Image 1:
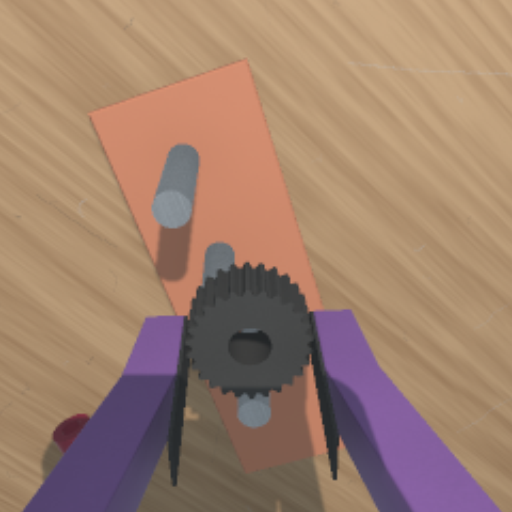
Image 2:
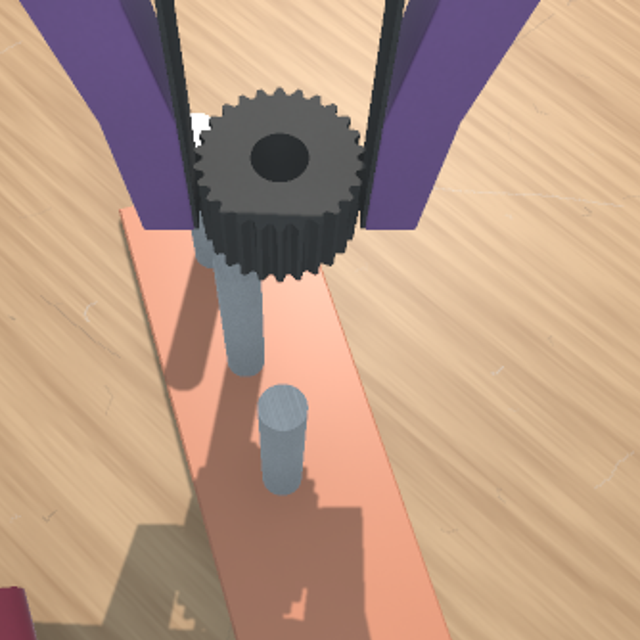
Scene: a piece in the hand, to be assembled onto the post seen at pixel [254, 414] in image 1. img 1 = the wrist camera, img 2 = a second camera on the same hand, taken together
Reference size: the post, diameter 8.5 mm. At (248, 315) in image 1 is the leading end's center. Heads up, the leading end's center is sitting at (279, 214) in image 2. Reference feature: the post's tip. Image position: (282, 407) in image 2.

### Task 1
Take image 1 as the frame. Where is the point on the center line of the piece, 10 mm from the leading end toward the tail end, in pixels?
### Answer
(249, 339)
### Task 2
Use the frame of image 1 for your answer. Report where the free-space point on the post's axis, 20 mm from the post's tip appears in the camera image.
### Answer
(256, 468)
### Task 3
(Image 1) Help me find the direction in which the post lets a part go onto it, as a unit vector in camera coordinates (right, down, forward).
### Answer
[-0.03, -0.49, 0.87]
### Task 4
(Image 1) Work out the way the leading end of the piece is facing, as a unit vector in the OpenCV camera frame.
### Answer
[-0.03, -0.49, 0.87]
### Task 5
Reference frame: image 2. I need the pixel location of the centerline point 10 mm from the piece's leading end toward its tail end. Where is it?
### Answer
(279, 172)
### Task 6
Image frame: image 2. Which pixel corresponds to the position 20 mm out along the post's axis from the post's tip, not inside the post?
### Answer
(283, 349)
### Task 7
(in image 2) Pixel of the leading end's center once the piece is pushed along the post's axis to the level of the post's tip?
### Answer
(279, 238)
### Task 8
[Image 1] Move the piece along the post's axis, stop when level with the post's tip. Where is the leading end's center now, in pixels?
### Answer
(248, 302)
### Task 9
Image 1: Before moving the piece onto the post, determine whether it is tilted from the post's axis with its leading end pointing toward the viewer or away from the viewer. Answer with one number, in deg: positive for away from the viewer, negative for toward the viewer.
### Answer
0.0
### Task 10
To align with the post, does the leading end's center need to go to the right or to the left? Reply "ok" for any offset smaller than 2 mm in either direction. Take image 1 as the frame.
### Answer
ok
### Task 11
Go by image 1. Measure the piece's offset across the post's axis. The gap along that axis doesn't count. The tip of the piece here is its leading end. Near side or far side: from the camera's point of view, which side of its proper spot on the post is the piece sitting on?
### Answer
Near side
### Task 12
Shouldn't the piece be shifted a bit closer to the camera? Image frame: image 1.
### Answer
No
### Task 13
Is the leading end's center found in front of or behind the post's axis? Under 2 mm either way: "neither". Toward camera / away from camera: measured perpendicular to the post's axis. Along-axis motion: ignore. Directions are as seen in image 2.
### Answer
Behind
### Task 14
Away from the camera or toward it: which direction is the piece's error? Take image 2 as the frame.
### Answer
Away from the camera.
